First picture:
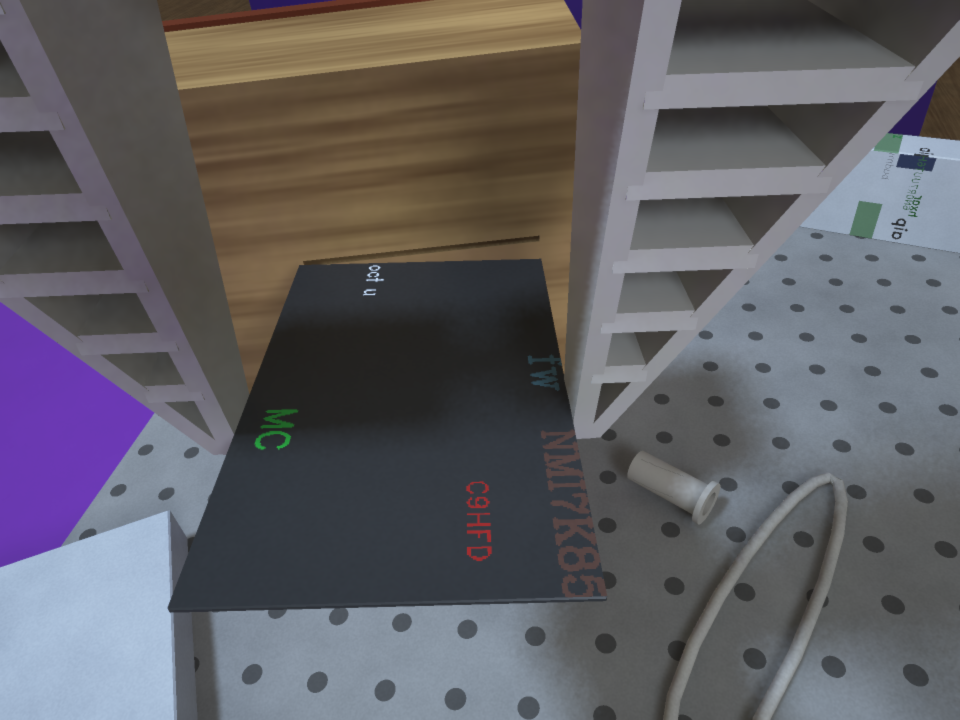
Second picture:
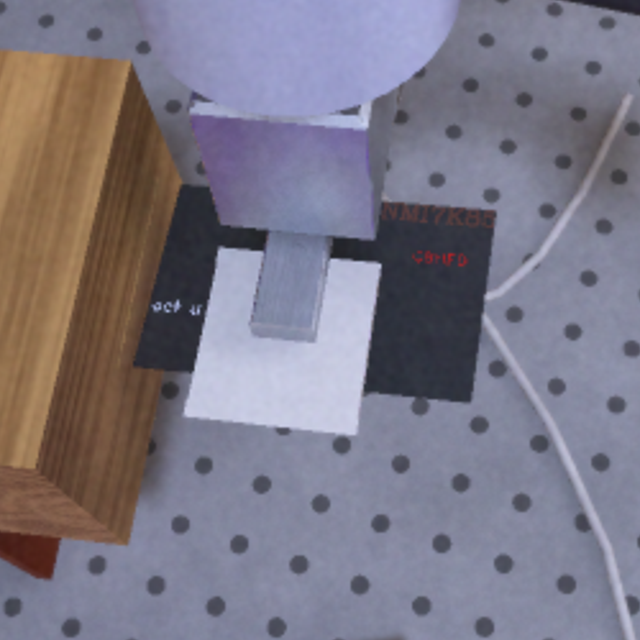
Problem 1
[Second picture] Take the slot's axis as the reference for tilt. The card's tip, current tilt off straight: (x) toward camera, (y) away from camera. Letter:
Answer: y
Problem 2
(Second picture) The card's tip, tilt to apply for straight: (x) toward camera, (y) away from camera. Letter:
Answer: x
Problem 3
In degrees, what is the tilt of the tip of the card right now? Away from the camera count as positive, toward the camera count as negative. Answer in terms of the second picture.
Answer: +4°
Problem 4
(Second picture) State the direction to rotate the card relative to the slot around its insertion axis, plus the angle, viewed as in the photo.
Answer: counterclockwise, 5°
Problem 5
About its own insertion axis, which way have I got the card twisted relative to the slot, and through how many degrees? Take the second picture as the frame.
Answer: Clockwise, through 5 degrees.
